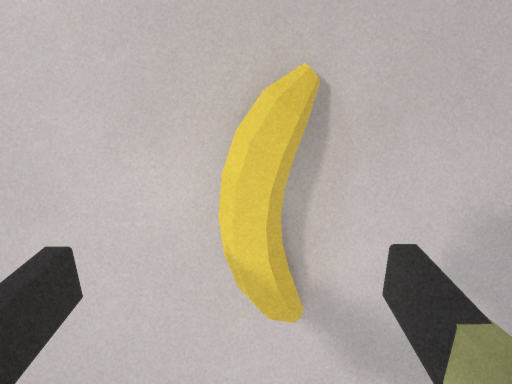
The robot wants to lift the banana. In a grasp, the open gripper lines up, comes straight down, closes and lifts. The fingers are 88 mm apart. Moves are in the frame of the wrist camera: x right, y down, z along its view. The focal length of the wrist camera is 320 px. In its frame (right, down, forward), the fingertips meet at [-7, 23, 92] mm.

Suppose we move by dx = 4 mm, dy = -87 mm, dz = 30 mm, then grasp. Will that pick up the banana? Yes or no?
No
